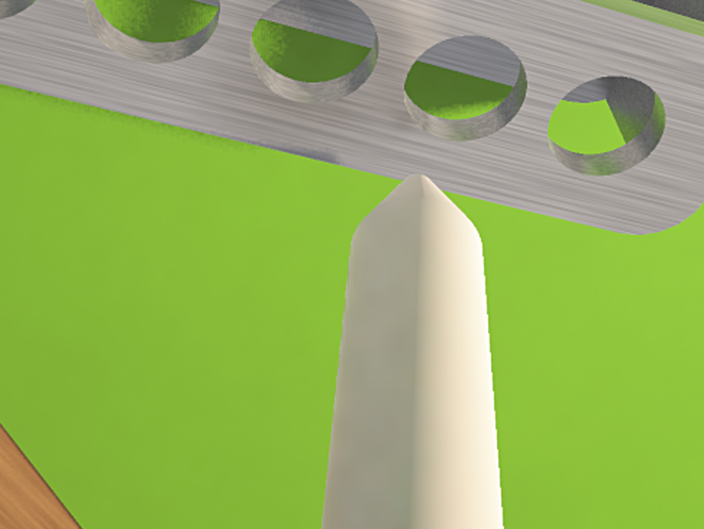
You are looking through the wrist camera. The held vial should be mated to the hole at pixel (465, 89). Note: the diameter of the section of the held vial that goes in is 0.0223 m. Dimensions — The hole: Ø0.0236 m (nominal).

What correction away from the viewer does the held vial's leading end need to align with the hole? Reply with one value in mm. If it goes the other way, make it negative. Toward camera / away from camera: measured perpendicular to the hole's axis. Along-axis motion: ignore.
-11.6

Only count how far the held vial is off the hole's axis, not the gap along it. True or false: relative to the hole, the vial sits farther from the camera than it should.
True

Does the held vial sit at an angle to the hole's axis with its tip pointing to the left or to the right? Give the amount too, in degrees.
right, 5.1°

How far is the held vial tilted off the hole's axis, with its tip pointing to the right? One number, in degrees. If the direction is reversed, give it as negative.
+5.1

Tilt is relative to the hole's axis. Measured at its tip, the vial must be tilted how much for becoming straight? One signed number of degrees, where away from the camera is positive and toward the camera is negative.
-4.9°

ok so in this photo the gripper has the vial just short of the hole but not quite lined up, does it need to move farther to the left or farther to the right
farther to the right
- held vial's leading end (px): (417, 186)
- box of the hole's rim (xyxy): [403, 35, 527, 140]
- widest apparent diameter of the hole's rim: 124 px
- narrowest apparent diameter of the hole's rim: 103 px
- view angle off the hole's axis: 33.3°

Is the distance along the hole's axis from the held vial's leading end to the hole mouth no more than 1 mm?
no
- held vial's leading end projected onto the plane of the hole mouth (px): (411, 151)
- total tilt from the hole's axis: 7.1°
